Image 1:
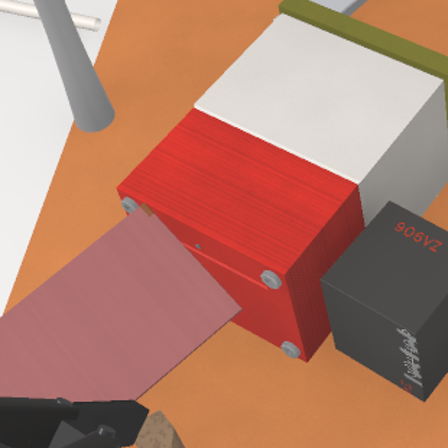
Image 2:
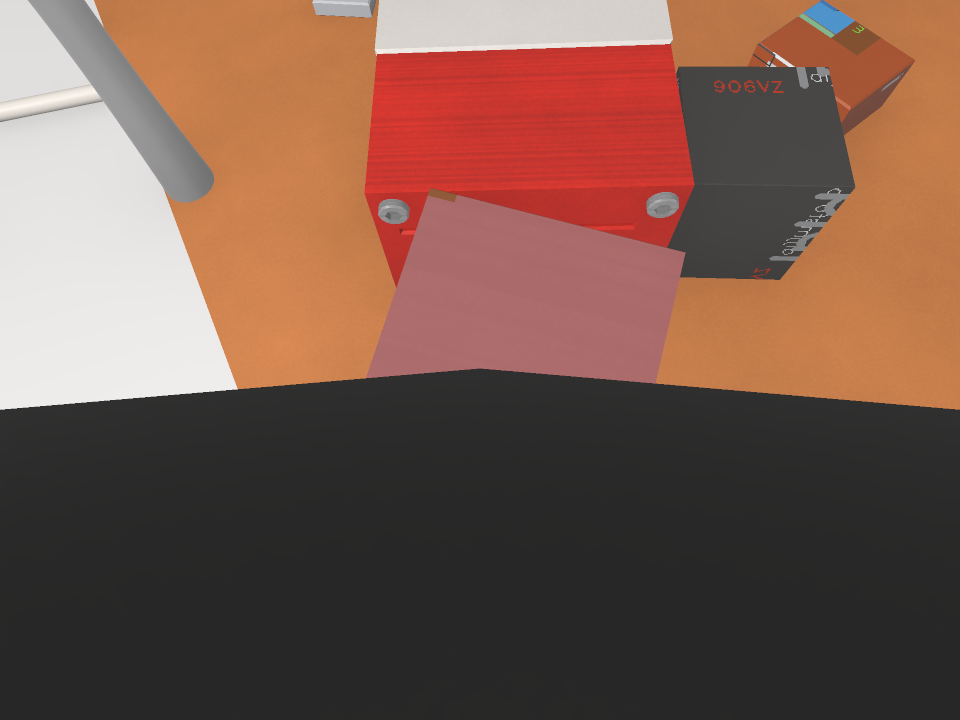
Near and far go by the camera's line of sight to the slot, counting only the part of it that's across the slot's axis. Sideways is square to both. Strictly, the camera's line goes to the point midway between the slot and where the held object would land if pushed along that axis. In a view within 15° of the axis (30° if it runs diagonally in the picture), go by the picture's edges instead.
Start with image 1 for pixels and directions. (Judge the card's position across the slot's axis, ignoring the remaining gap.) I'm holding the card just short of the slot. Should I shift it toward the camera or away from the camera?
I should shift it away from the camera.

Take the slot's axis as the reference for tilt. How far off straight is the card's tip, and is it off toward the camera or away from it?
16°, toward the camera

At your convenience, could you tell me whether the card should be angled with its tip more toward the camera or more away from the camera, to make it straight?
Away

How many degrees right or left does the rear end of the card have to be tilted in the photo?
9° right.

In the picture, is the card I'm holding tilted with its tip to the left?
No
